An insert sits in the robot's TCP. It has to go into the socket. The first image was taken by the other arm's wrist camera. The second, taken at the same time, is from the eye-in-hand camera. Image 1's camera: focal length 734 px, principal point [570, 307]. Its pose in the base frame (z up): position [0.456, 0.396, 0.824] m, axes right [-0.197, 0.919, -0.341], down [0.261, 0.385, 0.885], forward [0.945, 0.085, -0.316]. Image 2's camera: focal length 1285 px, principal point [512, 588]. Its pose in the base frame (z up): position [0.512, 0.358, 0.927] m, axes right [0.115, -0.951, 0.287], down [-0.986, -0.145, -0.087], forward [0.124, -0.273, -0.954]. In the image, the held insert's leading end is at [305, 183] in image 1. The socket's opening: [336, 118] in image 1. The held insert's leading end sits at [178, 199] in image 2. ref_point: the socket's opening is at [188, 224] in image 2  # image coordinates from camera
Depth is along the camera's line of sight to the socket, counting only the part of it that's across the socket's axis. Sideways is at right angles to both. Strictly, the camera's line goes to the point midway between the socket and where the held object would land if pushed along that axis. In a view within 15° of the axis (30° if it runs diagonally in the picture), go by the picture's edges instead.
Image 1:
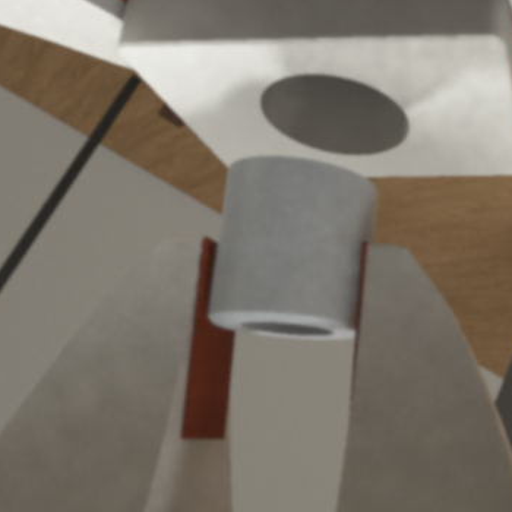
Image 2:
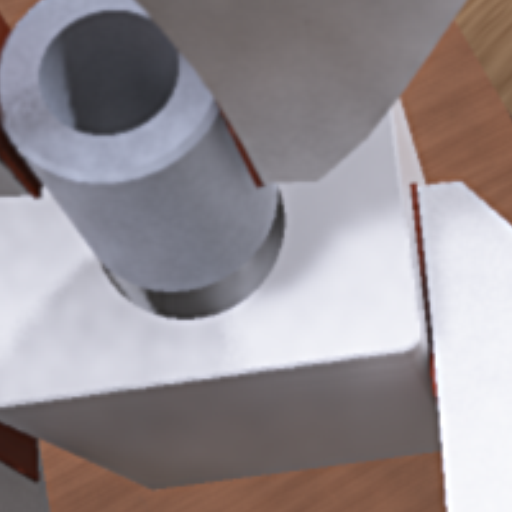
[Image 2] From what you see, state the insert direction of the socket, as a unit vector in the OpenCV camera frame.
[0.05, 0.07, 1.00]

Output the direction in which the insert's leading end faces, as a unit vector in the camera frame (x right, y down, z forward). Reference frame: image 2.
[0.03, 0.22, 0.98]

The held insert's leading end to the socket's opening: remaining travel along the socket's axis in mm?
13.2 mm

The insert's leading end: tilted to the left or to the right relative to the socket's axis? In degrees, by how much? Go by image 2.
1.3 degrees left

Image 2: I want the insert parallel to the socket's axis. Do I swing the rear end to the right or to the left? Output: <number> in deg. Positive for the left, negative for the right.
1.3

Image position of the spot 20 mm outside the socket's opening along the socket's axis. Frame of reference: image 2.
[131, 156]

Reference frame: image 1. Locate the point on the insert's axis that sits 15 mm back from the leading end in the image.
[294, 277]

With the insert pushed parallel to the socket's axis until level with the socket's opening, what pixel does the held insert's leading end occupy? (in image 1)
[315, 110]

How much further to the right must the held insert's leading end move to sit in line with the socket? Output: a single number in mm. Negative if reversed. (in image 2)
-2.9

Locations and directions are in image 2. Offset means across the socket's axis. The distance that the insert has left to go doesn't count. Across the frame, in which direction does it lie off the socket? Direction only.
right

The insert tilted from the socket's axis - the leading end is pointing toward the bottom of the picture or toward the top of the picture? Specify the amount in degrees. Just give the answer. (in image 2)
8.3 degrees down

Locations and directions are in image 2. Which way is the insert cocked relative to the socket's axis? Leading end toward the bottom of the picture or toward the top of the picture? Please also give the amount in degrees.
8.3 degrees down

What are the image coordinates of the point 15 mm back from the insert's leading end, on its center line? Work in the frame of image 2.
[135, 121]

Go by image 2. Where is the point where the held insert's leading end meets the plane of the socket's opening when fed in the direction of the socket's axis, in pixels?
[212, 240]

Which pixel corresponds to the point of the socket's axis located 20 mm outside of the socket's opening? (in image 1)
[322, 229]

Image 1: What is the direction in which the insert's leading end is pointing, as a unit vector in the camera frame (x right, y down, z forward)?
[0.04, -0.98, 0.19]
